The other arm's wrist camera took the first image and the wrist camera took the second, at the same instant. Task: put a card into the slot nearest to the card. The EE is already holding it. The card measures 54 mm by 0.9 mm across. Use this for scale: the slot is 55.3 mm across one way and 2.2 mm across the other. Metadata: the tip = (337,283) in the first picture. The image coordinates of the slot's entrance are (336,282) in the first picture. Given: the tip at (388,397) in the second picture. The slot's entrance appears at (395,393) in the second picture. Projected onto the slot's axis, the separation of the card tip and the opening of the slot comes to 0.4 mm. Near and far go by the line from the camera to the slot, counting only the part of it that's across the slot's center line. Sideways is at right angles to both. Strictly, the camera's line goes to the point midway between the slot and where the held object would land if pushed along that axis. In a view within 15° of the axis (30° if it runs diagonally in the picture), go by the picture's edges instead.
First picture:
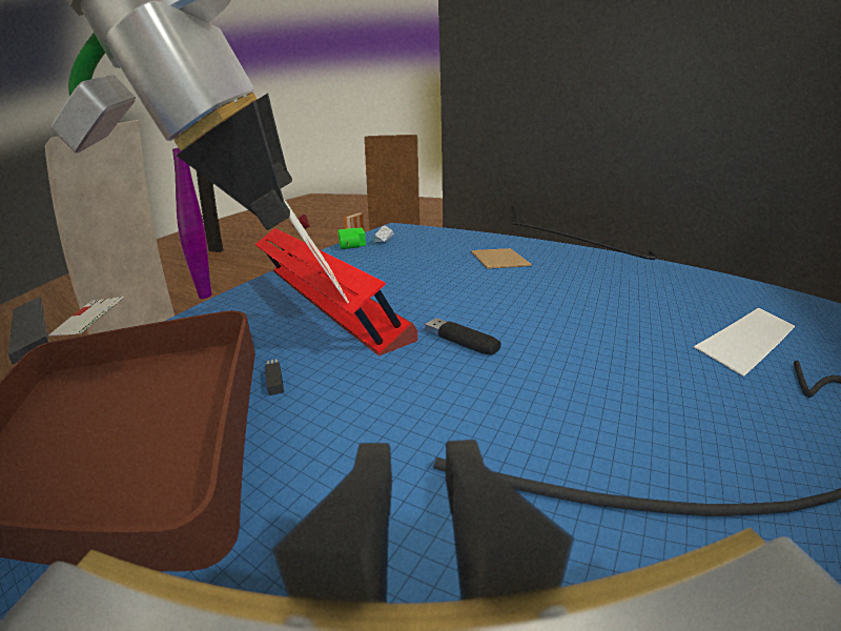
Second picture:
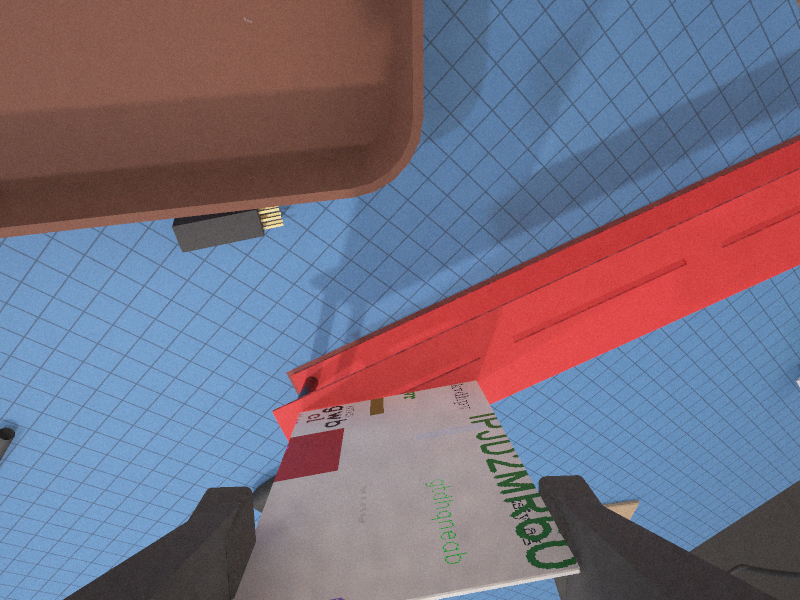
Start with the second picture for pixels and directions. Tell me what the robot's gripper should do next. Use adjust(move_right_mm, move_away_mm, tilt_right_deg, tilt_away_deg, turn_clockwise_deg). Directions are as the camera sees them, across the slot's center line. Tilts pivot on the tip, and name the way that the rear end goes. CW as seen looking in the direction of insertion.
adjust(2.3, -1.0, 0, 0, -15)
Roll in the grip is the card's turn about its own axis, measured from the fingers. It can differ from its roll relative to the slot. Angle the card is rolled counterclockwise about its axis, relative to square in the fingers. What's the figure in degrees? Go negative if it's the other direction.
8.8
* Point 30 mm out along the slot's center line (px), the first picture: (311,246)
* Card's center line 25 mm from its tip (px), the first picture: (317,252)
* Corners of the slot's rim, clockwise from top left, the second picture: (312,427), (477,352), (480,358), (315,434)
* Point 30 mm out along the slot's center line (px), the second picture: (398,435)
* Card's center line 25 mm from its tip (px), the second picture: (390,431)
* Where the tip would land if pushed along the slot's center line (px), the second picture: (388,397)
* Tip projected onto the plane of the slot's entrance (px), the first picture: (338,283)
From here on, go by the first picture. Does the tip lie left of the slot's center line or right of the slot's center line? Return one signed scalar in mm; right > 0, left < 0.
1
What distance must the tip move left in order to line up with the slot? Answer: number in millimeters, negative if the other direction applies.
1
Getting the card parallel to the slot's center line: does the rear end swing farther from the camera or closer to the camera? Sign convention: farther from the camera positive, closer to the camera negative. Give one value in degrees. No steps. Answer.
-0.5
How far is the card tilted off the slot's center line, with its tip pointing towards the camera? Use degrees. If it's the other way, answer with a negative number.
0.5
